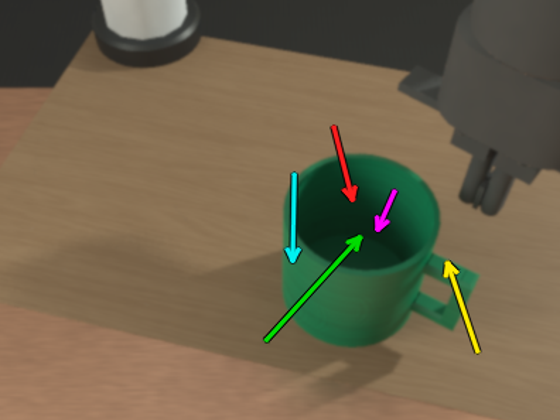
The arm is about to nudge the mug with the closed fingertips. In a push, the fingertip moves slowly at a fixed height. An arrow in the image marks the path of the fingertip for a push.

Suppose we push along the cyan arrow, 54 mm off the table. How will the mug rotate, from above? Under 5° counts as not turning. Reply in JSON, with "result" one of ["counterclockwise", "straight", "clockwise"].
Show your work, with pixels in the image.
The push goes from [294, 174] to [292, 260].
In the image, it goes mostly down.
The center of mass is at [362, 263]. Projected to the push's height, it's at [366, 242].
The push's line passes left of the center of mass.
Pushing down, left of the center of mass, turns it counterclockwise.
Answer: {"result": "counterclockwise"}
